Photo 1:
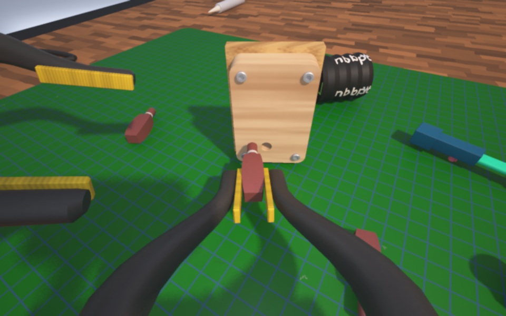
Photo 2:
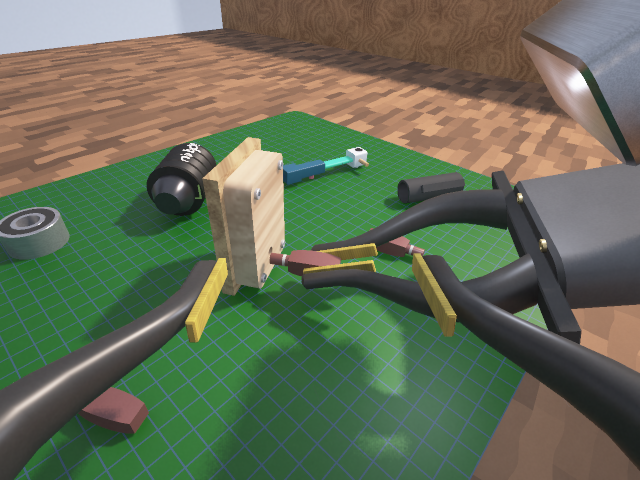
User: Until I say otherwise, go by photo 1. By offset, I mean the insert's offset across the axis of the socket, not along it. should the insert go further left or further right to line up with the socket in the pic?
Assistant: further right

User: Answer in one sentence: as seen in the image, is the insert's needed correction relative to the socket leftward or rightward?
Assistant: Its needed correction is rightward.

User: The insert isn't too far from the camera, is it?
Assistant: No, it isn't.

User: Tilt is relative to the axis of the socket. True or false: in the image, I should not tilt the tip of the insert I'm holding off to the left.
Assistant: True
